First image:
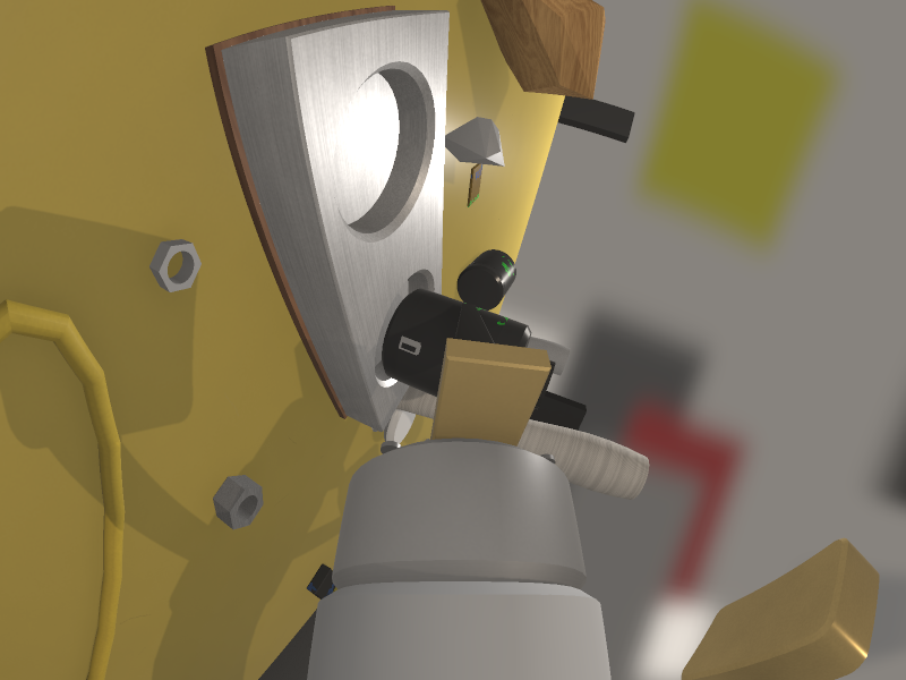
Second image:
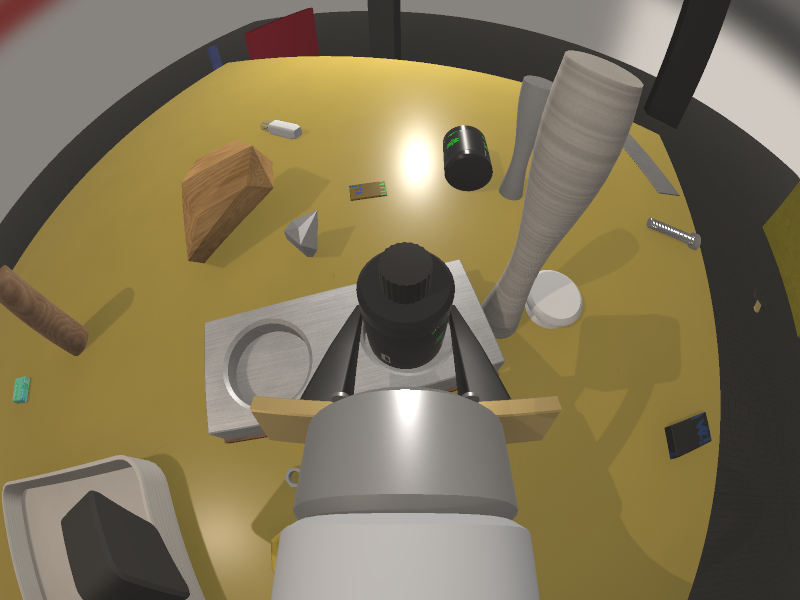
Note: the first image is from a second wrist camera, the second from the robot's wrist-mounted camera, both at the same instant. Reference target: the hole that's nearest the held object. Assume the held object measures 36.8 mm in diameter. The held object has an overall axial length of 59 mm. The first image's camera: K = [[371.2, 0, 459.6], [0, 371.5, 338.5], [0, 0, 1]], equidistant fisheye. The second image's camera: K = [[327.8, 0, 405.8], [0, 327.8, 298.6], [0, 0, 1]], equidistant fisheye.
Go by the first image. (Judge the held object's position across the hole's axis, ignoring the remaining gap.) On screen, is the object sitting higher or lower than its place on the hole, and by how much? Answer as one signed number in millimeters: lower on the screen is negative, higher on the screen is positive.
-1.5 mm

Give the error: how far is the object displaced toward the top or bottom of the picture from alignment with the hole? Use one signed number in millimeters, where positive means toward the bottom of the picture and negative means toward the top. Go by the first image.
+1.5 mm

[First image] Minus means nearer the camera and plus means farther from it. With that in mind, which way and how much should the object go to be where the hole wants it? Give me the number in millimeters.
+4.1 mm
